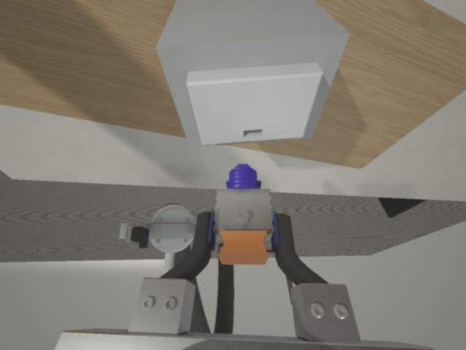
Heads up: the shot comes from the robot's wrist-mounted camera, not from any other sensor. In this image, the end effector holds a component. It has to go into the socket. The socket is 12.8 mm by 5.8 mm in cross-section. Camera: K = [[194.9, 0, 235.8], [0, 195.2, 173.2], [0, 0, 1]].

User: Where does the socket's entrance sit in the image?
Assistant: (252, 133)

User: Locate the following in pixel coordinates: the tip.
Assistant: (242, 164)

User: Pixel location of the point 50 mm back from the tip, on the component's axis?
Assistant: (243, 248)

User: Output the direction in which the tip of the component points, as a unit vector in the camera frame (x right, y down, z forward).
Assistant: [0.01, -0.81, 0.59]

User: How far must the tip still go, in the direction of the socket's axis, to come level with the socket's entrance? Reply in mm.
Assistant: 23.1 mm

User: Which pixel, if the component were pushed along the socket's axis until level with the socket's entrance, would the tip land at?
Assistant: (240, 138)

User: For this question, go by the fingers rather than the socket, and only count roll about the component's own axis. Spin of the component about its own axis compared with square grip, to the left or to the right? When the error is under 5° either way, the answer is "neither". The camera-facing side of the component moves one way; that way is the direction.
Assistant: neither

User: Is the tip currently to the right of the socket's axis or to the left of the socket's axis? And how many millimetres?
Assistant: left, 9.1 mm

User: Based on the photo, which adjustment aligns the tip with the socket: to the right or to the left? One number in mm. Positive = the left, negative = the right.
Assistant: -9.1

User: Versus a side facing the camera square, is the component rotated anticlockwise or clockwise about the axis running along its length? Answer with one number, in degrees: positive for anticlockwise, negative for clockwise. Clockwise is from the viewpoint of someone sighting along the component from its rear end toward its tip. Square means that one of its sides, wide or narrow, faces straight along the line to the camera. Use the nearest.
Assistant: -0.4

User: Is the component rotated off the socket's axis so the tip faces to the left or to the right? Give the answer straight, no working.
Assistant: right

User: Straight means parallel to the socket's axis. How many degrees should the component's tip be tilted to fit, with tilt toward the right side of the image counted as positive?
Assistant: -4.5°

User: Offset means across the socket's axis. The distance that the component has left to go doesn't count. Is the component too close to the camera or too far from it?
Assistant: Too far

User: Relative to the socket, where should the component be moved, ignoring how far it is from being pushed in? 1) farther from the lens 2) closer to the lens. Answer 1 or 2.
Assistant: 2

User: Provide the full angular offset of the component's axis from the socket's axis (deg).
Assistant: 4.5°
